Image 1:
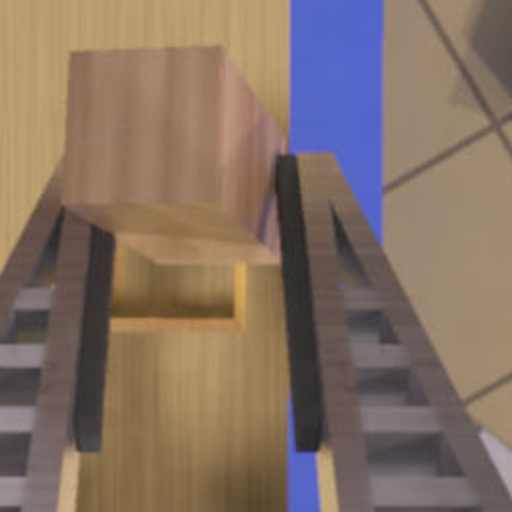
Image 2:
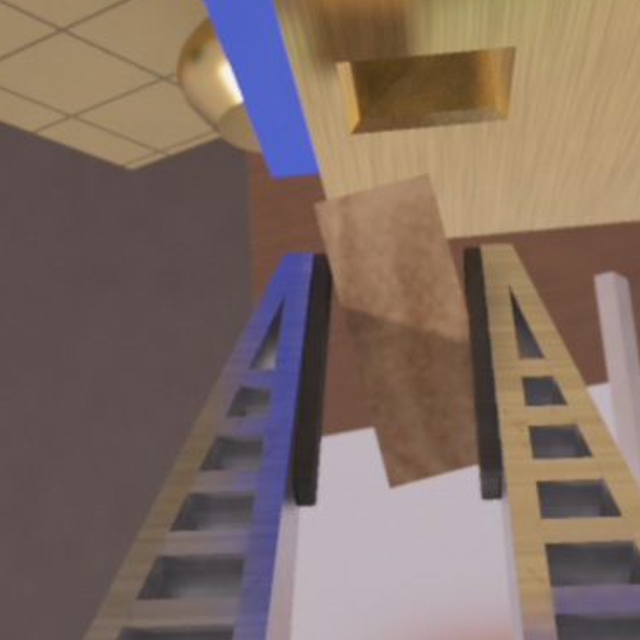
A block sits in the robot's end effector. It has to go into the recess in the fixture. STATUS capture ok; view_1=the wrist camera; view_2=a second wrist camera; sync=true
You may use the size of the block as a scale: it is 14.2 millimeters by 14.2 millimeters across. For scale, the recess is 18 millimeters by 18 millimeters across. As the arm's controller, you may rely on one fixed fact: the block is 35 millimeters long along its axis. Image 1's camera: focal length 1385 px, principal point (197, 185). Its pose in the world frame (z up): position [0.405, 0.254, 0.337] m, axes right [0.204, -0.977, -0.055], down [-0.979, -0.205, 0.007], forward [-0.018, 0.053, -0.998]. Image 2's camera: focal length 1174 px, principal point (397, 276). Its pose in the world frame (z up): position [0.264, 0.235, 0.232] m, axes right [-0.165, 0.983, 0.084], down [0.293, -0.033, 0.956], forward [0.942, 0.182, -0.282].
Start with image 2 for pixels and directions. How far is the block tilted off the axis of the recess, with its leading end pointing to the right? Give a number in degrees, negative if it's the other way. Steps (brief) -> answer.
Leading end at (372, 196)
30 mm back along its center line: (435, 428)
If it were straight, that would be at (392, 433)
The difference has a component of 42.4 px to the right
At about 8.25 px/mm, that's 42.4 / 8.25 = 5.1 mm
Its tail end leans asin(5.1 / 30) = 10° that way, so its leading end points to the left
Final answer: -10

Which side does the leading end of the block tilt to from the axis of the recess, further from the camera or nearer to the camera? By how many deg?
Nearer, 13 degrees

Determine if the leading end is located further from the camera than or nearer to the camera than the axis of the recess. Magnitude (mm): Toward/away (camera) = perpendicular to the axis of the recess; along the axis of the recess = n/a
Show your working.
Leading end at (372, 196), recess at (427, 93)
Gap along the axis ≈ 10.8 mm
Pushed straight in, it lands at (366, 118)
Its miss has a component of 18.5 px further from the camera
Scale that way ≈ 3.34 px/mm
Offset = 18.5 / 3.34 = 5.5 mm
Final answer: Further, 5.5 mm
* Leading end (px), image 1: (222, 201)
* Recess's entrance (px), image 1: (159, 245)
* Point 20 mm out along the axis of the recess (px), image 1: (144, 254)
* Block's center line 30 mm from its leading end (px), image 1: (155, 137)
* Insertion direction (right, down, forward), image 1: [0.06, -0.01, 1.00]
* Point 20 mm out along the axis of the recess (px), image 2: (443, 247)
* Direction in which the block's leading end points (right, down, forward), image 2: [-0.26, -0.96, 0.07]
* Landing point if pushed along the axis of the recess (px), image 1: (225, 200)

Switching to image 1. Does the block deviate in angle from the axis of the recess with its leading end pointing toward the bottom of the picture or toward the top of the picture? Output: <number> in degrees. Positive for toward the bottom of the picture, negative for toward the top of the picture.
+12

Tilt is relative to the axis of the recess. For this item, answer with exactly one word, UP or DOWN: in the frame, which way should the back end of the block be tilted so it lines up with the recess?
DOWN
